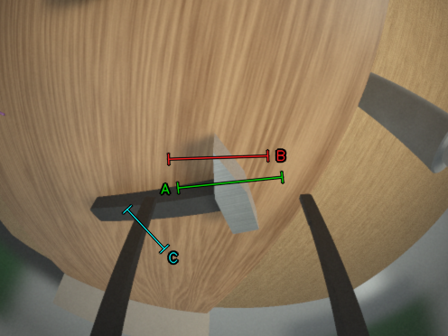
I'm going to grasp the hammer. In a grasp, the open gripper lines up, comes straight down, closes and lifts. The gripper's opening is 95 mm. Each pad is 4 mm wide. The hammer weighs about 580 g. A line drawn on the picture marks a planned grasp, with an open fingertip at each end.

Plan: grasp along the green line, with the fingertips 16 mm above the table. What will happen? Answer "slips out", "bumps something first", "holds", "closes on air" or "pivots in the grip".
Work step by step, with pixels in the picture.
Open fingertips: (178, 187) and (282, 177)
Way in: clear.
The fingers overlap it by 12 mm from their tips.
Width at the pads: 27 mm
Once gripped, the pads press on it about 10° from head-on.
Weight: about 580 g
Center of mass: (226, 198), 21 mm horizontally from the middle of where it's gripped
The pads can hold that.
Answer: holds
